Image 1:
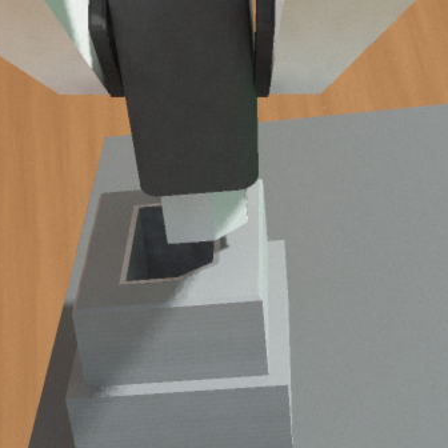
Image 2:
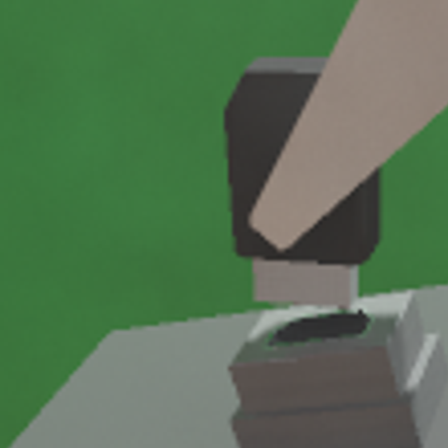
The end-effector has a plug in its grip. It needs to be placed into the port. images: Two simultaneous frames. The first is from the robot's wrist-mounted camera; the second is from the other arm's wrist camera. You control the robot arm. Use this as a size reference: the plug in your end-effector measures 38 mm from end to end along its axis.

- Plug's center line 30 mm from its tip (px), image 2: (302, 118)
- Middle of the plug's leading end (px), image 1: (208, 191)
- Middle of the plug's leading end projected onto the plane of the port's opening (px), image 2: (316, 317)
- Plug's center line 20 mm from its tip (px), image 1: (189, 25)

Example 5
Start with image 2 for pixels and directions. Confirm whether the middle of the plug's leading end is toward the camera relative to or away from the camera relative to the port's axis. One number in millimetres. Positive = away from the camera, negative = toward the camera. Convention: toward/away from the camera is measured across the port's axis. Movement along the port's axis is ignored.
+4.7

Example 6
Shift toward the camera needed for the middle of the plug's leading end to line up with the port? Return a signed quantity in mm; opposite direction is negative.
+4.7

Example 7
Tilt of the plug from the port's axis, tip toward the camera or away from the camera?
Away

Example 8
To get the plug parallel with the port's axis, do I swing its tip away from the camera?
No
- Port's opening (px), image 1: (173, 239)
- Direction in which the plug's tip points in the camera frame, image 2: [0.09, 0.83, 0.55]
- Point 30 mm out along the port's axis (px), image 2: (269, 156)
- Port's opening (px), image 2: (320, 327)

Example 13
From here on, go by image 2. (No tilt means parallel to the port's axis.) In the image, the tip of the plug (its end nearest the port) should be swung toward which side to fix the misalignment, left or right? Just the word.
right

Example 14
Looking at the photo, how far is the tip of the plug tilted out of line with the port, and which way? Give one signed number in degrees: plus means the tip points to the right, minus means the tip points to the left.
-13°
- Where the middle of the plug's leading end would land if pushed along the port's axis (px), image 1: (212, 227)
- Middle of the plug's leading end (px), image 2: (309, 295)
